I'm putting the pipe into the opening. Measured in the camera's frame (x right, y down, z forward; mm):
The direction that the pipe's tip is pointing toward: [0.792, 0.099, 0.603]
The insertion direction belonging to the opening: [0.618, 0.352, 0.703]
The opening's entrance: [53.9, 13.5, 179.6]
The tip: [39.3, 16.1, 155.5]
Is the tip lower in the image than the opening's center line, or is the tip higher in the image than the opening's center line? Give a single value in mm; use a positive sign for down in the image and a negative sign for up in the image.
13.1
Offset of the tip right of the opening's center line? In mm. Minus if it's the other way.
1.1
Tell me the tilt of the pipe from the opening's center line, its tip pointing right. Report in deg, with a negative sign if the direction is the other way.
15.2
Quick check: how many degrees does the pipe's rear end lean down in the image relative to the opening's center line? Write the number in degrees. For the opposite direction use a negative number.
10.5
